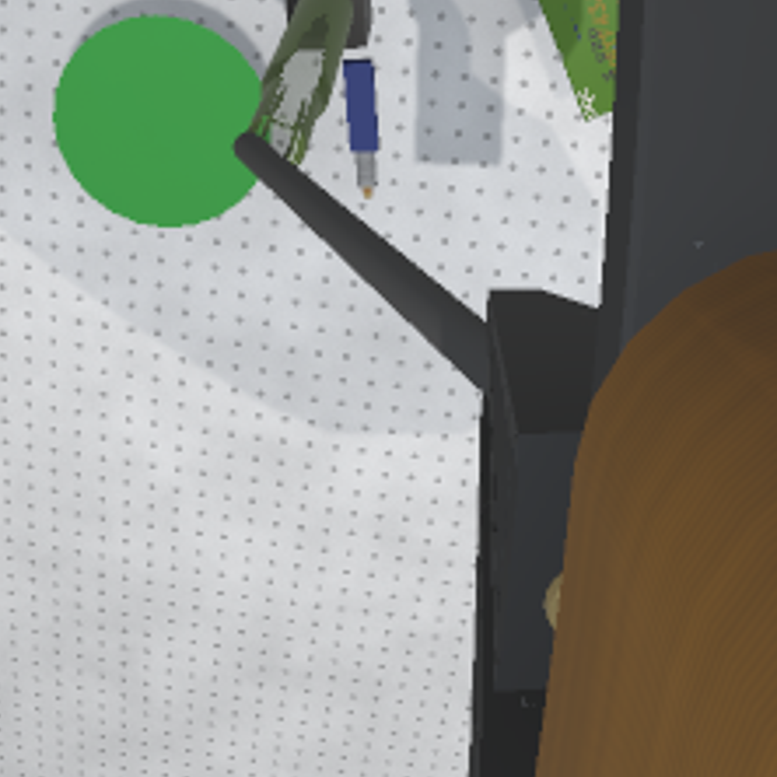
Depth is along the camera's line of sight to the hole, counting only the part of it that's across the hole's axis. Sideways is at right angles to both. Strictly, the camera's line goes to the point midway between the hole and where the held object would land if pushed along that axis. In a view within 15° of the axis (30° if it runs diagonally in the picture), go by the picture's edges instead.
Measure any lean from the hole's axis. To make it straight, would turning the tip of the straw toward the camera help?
Yes

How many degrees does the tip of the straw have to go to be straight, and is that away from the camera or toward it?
15°, toward the camera

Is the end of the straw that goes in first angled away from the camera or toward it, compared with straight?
away

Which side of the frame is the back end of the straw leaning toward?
Right

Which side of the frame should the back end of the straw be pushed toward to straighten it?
Left

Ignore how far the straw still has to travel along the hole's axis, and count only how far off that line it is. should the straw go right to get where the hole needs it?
yes
